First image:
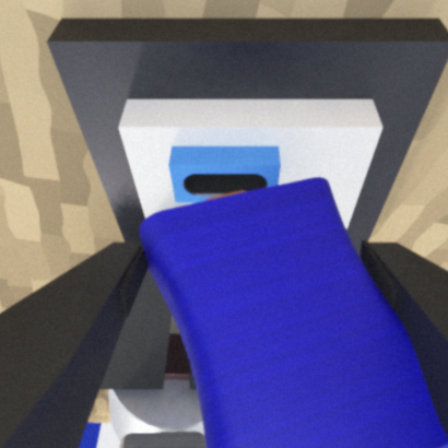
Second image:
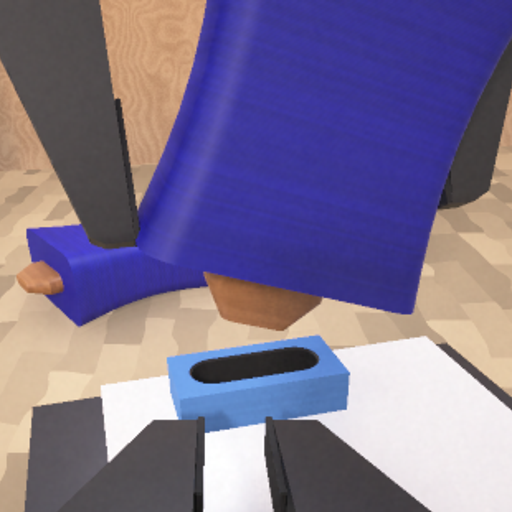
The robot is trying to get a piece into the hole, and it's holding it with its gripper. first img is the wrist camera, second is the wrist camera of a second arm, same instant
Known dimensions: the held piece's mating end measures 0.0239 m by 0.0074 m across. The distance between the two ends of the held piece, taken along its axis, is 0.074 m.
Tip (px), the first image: (225, 198)
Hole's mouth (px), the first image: (225, 185)
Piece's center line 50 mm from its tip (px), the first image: (296, 359)
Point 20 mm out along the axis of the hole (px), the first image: (223, 236)
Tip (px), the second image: (252, 322)
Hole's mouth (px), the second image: (254, 364)
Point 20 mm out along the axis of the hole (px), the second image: (253, 269)
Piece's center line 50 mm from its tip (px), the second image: (346, 37)
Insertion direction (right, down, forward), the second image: [0.05, 0.84, 0.53]
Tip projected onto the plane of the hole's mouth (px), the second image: (253, 358)
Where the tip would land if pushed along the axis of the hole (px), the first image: (226, 179)

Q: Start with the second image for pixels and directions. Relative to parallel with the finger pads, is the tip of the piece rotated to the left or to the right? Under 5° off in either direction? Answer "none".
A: Left

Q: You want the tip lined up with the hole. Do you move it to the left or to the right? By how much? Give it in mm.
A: Right, 0.3 mm

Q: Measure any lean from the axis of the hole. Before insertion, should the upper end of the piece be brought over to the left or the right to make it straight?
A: left

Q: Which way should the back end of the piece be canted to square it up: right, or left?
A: It should be canted left.

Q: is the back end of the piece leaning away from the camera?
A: yes

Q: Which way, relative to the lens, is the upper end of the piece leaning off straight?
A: Away from the lens

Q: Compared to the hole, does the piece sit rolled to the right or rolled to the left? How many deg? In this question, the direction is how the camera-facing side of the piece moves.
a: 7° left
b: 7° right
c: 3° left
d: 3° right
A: c

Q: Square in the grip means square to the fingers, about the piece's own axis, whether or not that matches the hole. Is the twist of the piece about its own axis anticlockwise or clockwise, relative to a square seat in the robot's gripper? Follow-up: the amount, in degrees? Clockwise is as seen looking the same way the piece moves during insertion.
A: Clockwise, 3°

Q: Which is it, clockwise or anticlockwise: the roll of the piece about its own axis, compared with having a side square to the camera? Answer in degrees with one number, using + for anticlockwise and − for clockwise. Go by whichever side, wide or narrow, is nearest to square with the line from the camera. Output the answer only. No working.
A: 20

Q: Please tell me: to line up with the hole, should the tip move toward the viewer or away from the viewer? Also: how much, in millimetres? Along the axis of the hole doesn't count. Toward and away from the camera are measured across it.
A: Toward, 2.6 mm

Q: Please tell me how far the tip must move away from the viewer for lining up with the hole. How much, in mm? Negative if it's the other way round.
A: -2.6

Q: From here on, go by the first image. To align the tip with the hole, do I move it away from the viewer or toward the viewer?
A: Away

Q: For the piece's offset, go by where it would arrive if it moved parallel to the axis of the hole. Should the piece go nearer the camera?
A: No
